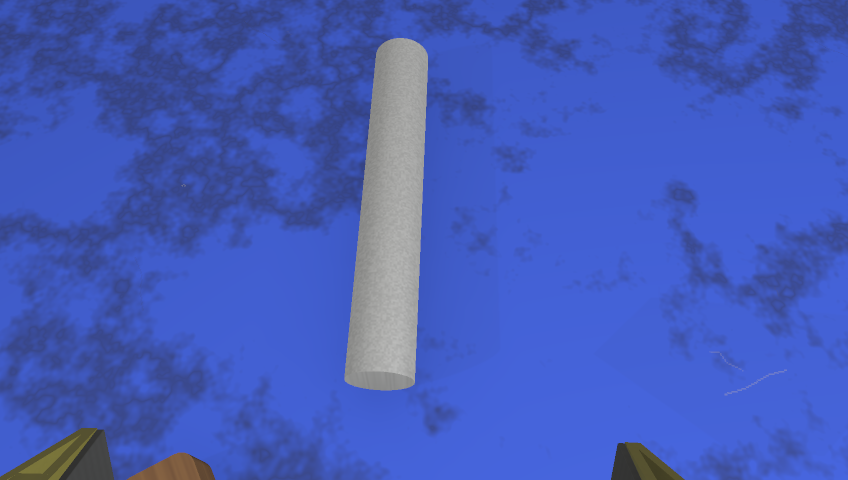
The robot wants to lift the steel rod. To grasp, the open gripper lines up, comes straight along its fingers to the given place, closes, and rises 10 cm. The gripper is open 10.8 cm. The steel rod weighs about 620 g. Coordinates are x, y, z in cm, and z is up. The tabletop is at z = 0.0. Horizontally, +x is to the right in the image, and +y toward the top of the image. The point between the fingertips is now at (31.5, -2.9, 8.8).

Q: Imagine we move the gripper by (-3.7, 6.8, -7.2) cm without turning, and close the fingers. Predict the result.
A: It swings in the fingers, since they grip too far from its center of mass.

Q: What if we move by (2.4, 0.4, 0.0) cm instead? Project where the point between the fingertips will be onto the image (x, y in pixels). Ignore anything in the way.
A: (472, 450)

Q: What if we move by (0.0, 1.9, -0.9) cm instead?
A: (368, 393)
